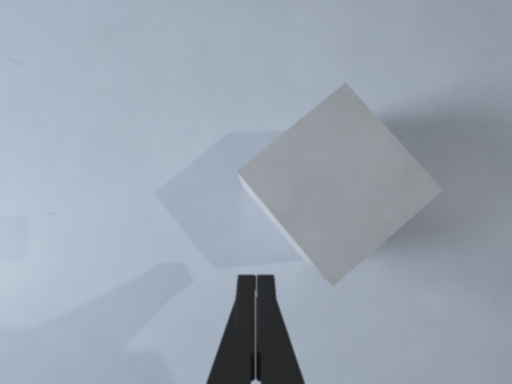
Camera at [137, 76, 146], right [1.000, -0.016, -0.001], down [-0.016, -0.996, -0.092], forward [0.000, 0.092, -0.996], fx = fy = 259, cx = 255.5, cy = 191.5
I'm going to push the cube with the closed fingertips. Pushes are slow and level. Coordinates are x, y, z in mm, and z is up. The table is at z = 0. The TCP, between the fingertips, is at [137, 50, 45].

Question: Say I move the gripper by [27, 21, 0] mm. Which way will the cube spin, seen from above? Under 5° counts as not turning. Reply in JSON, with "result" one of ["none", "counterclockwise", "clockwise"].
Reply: {"result": "counterclockwise"}

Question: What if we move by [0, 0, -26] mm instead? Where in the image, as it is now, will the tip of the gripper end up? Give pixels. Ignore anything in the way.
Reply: [256, 271]

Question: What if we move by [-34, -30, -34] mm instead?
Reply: [187, 331]

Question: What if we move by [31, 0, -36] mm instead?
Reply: [317, 266]

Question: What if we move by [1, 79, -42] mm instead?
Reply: [256, 122]
